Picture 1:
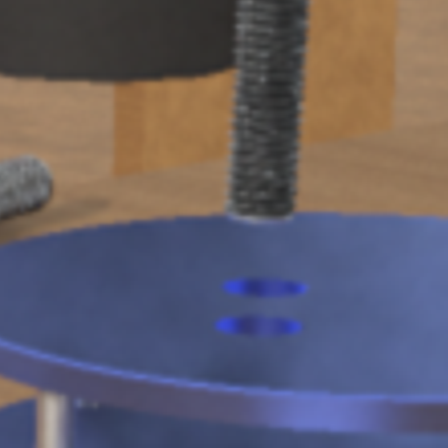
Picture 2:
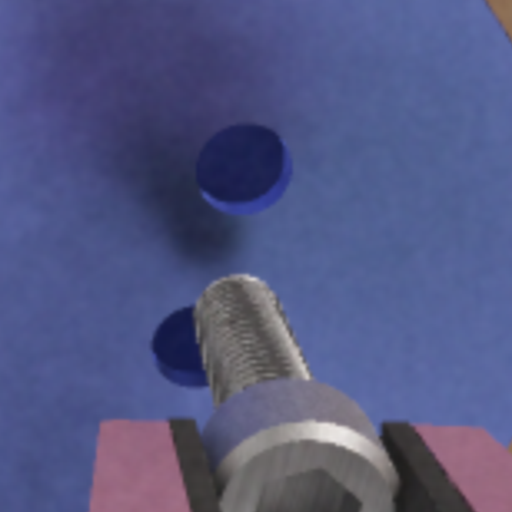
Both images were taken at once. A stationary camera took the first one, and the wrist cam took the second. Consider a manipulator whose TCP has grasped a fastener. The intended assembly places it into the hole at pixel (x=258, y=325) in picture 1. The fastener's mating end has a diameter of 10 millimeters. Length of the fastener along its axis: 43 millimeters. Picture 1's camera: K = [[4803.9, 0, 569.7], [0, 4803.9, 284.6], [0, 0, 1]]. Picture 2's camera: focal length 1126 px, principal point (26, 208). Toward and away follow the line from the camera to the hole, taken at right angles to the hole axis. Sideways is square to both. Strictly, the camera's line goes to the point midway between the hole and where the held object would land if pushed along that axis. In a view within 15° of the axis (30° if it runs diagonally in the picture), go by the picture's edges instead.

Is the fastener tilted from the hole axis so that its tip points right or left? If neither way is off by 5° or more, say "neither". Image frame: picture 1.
neither
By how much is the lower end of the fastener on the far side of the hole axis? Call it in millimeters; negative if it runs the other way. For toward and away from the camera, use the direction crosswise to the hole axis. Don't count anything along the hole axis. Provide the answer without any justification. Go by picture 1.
13.8
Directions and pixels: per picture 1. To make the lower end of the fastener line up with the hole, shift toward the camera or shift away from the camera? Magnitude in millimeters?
13.8 mm toward
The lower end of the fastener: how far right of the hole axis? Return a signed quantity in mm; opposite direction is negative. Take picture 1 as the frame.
-0.3
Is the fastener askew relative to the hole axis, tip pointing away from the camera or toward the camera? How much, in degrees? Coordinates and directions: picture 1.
1° away
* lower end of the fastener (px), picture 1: (259, 215)
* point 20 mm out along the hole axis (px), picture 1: (263, 176)
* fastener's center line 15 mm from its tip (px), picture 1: (267, 105)
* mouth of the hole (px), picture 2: (244, 169)
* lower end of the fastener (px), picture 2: (236, 313)
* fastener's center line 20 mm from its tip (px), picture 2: (262, 390)
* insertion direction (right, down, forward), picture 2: [0.02, -0.31, 0.95]
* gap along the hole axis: 11.9 mm
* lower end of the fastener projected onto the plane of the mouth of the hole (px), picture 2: (221, 275)
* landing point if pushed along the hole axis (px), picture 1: (257, 303)
